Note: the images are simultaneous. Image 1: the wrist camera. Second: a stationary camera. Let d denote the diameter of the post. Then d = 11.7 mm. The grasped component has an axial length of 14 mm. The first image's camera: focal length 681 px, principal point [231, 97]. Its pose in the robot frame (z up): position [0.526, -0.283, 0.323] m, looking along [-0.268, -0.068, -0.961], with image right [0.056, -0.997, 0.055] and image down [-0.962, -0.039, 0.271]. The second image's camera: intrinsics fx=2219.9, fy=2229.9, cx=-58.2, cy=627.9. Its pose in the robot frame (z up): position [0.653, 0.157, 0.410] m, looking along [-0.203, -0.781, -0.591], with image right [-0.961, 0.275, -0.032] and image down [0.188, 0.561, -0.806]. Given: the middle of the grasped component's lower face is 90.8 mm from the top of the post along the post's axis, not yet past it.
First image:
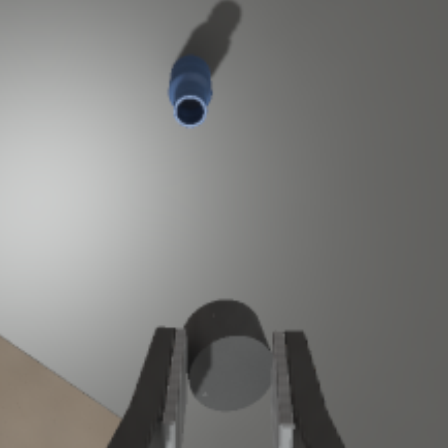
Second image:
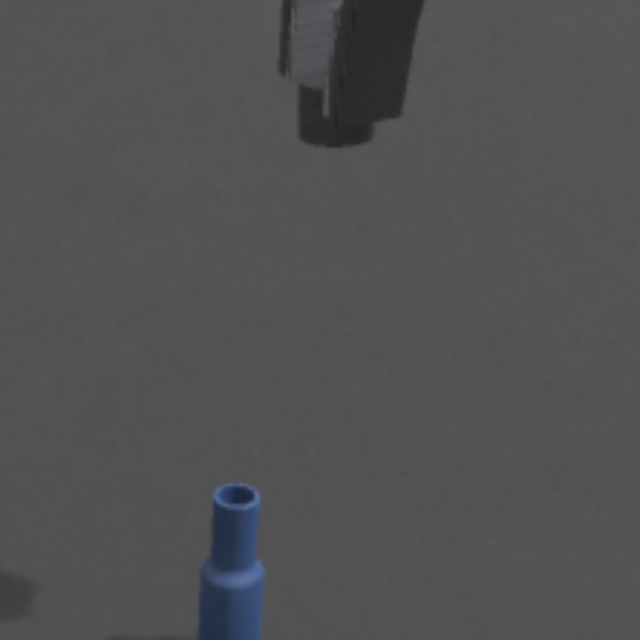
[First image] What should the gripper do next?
Tilt the grasped component's back end 7.4° left, pivoting on its leading end. Move the grasped component 6.4 mm left and 24.9 mm closer to the camera. Then push it straight on.
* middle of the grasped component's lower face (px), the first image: [221, 334]
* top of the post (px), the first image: [190, 111]
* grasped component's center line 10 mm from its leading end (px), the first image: [229, 363]
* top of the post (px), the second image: [236, 495]
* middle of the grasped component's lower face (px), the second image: [336, 135]
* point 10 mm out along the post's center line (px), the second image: [238, 462]
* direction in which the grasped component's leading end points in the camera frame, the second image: [0.07, 0.87, 0.49]
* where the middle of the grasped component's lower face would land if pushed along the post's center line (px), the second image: [311, 462]
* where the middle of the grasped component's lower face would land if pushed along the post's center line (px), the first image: [210, 178]
